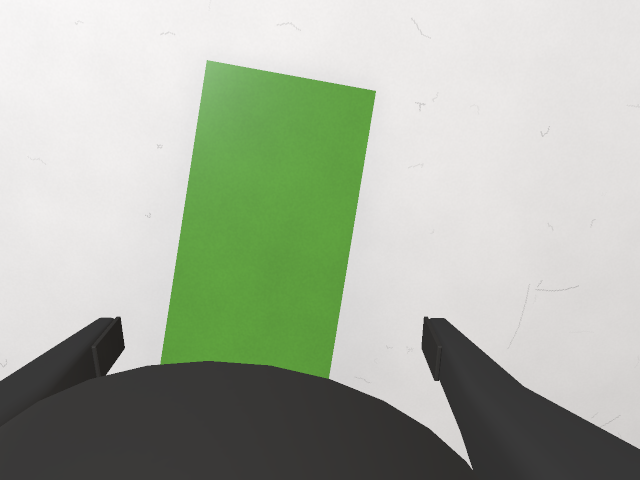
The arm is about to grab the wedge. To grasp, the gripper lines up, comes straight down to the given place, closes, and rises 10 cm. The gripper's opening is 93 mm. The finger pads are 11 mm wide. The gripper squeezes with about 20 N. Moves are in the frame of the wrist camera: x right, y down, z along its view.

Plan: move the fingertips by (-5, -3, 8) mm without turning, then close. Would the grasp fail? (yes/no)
no
